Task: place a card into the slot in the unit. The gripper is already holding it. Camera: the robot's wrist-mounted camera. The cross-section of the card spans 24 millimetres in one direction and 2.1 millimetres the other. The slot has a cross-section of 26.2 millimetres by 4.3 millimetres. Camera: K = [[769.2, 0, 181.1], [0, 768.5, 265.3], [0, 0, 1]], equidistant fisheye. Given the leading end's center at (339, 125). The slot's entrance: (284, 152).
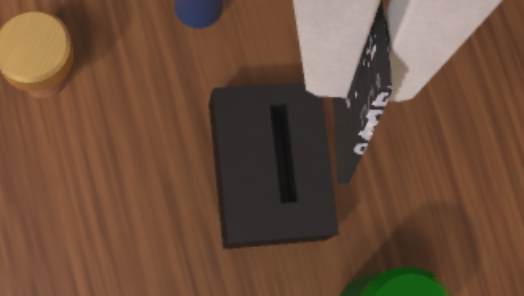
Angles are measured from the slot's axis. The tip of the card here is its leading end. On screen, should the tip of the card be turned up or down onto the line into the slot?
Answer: up
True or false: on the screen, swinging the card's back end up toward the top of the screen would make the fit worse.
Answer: True
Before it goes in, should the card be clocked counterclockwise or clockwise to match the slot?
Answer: counterclockwise
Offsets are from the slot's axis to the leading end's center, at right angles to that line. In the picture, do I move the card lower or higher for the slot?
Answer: Move it higher in the picture.
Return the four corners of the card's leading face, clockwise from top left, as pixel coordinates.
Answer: (330, 71), (341, 72), (348, 184), (337, 183)
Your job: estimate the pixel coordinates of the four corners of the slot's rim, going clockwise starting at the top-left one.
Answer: (270, 105), (286, 104), (297, 201), (281, 202)
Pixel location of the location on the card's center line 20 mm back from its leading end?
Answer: (362, 65)
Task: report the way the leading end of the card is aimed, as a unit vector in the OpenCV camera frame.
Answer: [-0.01, 0.33, 0.94]
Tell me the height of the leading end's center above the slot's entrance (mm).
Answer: 60
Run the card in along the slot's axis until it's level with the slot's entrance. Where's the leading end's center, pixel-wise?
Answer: (285, 184)
